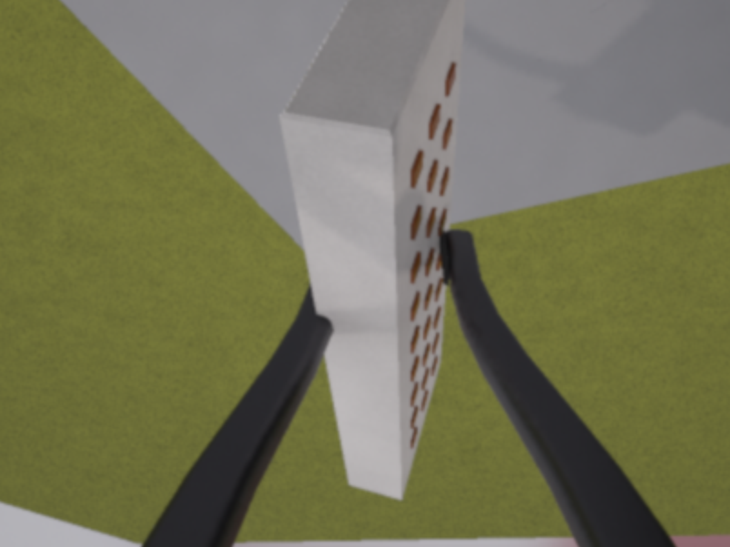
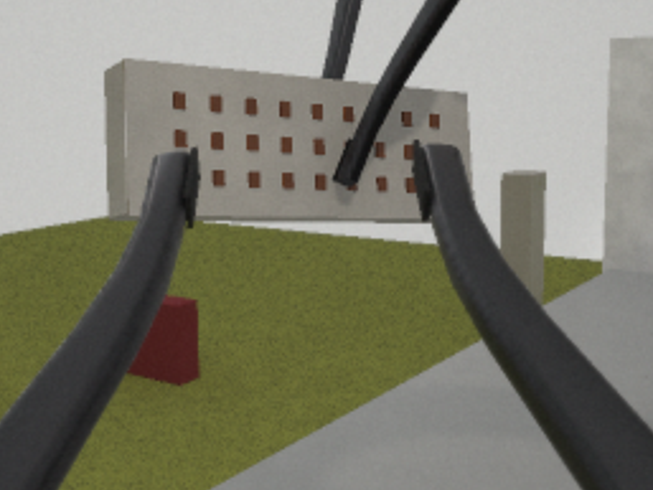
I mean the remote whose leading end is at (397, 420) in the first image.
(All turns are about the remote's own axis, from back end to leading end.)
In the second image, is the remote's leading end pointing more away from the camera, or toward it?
Toward

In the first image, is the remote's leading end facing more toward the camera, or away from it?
Away

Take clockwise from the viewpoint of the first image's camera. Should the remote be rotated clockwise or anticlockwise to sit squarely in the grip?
Anticlockwise

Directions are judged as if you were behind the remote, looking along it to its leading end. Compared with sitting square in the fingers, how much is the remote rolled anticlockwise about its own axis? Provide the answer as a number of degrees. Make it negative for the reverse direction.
-17

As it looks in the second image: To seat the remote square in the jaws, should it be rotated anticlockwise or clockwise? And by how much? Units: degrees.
17 degrees clockwise
